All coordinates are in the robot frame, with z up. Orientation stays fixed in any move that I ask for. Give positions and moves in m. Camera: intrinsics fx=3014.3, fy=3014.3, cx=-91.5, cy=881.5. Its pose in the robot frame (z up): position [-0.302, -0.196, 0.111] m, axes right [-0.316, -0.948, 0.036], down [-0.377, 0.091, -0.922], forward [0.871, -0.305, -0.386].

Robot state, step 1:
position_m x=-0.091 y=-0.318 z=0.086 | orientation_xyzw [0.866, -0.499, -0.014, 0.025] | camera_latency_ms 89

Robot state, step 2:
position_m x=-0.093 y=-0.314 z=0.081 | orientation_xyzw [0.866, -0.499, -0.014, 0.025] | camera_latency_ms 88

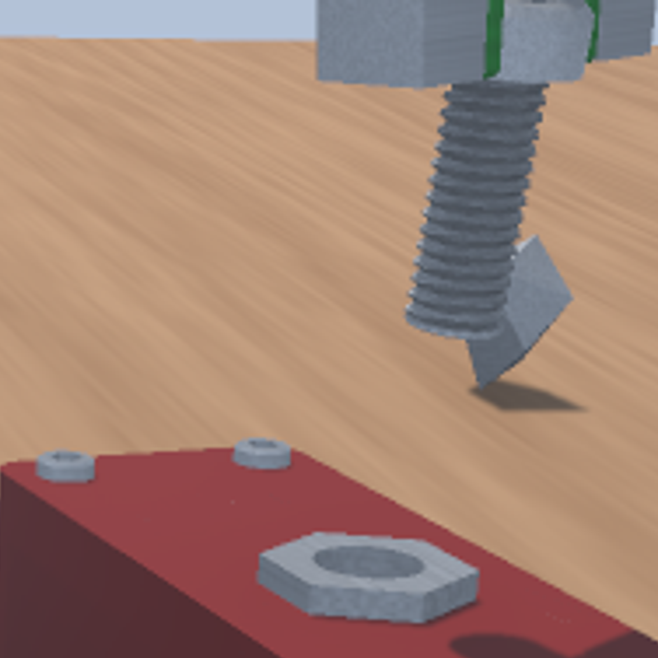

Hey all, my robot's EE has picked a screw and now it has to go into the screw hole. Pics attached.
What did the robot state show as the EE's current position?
x=-0.093 y=-0.314 z=0.081

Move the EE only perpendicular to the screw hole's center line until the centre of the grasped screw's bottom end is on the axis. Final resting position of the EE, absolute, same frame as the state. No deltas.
x=-0.088 y=-0.311 z=0.081

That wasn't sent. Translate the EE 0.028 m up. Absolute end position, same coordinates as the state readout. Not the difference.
x=-0.093 y=-0.314 z=0.109
